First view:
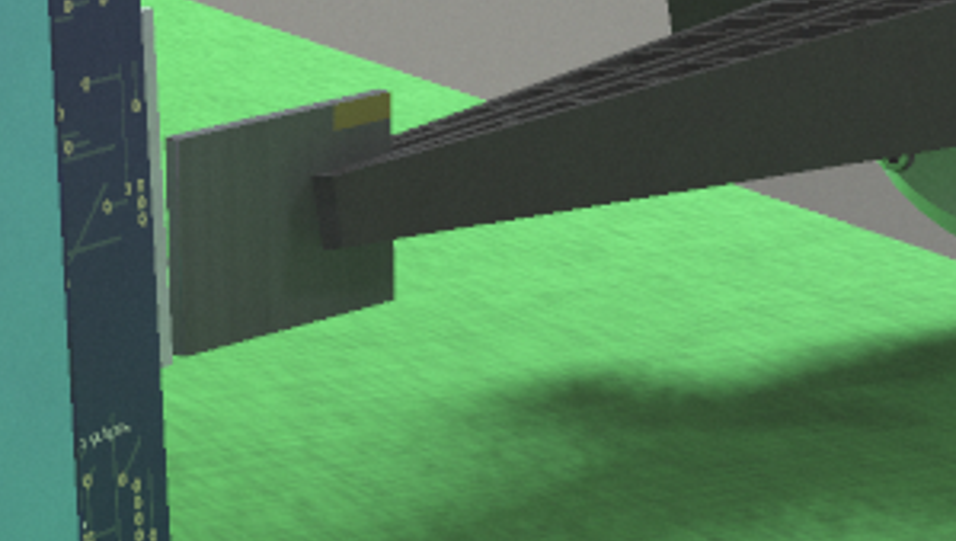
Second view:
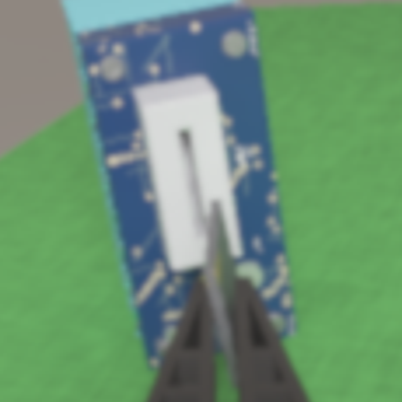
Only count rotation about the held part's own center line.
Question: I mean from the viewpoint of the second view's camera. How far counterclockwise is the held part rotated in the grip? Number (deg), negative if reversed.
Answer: 11
